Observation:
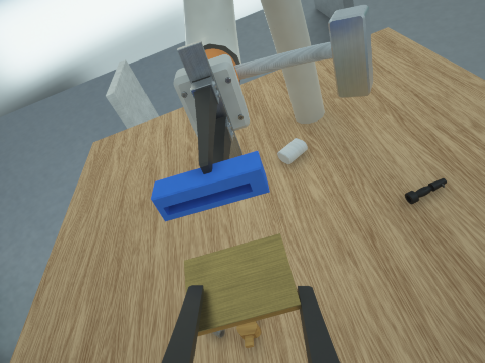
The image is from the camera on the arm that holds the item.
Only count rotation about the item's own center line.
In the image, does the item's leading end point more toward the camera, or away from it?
away

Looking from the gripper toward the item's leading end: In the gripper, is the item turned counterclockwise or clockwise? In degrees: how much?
counterclockwise, 13 degrees

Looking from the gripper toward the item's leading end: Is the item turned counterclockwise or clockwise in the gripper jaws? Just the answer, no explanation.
counterclockwise

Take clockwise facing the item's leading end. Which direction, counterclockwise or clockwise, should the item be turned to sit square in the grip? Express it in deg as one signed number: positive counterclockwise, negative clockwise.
13
